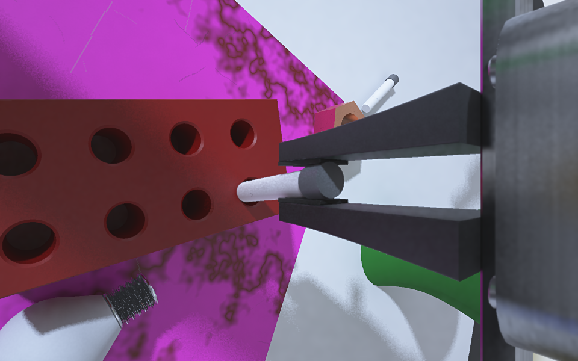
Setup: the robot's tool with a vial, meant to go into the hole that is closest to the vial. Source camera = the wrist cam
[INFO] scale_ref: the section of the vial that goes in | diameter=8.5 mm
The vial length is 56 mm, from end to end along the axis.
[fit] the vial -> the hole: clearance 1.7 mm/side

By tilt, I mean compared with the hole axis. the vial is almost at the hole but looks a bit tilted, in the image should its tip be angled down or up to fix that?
its tip should be angled up.
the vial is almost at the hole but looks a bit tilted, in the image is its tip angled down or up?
its tip is angled down.
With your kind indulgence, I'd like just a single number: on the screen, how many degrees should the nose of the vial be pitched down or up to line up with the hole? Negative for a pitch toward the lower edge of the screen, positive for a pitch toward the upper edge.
+5°
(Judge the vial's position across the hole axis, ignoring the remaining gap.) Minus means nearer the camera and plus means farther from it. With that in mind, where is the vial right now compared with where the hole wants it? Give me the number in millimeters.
-4 mm
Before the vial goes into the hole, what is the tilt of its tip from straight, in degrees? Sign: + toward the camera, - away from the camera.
-8°
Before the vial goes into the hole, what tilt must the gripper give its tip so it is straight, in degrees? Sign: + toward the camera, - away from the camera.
+8°
